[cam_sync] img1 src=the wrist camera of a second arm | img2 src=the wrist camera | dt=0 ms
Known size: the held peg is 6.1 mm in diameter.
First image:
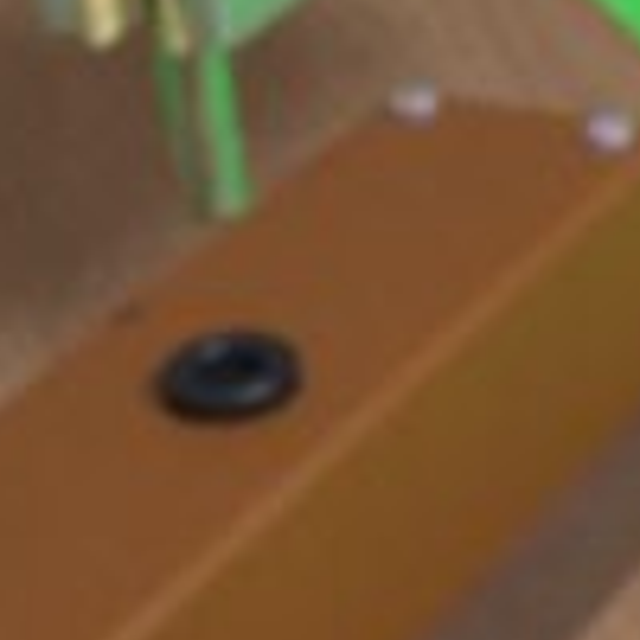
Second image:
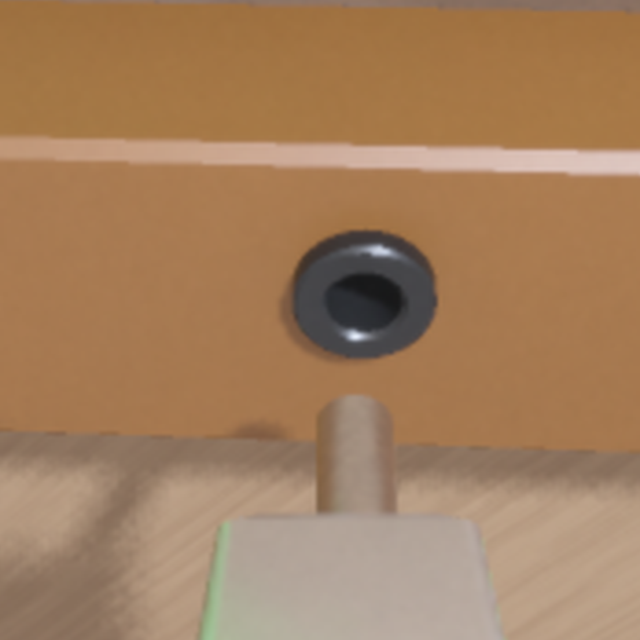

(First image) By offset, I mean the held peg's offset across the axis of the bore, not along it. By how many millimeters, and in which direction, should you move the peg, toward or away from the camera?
0.9 mm toward the camera
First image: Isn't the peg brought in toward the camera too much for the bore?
No
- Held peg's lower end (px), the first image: (212, 213)
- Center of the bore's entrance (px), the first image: (227, 362)
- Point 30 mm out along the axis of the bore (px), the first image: (181, 49)
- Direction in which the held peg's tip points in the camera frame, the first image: [0.08, 0.91, 0.41]
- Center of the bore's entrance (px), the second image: (364, 307)
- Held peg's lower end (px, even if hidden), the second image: (354, 417)
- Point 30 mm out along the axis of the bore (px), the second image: (373, 565)
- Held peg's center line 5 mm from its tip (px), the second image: (355, 460)
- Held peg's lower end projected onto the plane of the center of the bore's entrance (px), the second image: (351, 307)
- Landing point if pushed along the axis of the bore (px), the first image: (234, 356)
